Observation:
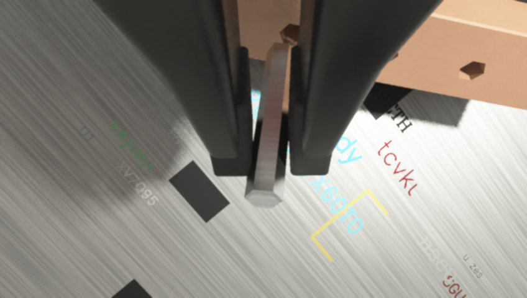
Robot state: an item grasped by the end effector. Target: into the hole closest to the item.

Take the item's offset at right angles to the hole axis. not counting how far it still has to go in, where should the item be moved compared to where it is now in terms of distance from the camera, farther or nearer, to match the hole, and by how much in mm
farther, 1.2 mm

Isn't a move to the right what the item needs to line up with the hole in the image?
Yes

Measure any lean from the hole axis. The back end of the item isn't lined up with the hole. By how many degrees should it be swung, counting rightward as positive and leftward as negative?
+4°

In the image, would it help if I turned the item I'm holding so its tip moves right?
No

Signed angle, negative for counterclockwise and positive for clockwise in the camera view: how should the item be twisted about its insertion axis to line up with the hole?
13°

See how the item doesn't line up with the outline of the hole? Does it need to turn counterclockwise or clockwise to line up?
clockwise
